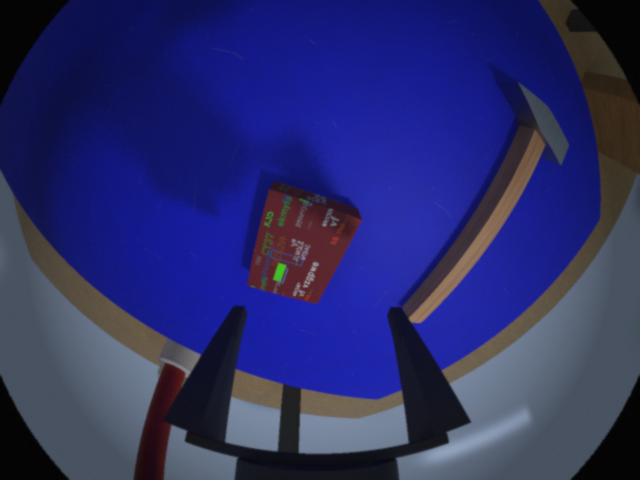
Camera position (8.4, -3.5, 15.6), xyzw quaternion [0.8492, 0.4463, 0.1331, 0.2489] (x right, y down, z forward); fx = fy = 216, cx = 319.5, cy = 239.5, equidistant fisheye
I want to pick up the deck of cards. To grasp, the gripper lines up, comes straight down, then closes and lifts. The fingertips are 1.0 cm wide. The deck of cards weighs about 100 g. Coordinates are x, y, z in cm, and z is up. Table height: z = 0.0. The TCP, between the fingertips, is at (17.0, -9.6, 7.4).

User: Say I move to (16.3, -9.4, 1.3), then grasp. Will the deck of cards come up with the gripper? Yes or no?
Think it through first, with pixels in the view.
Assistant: Open fingertips: (260, 246) and (369, 246)
Their height above the table: 1.3 cm
Way in: a finger hits the deck of cards at (257, 245).
Answer: No

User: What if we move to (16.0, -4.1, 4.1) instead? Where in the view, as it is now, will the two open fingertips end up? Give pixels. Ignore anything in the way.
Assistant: (307, 228) and (439, 230)

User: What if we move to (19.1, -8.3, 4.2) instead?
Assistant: (287, 286) and (403, 285)

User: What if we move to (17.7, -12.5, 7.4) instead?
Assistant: (227, 326) and (353, 331)

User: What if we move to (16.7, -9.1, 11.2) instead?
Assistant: (232, 359) and (409, 359)

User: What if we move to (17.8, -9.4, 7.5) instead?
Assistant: (255, 317) and (394, 317)

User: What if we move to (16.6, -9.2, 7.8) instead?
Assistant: (243, 308) and (392, 309)

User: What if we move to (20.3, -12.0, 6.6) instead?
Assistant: (258, 333) and (372, 334)

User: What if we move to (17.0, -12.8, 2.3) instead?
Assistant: (237, 275) and (340, 278)
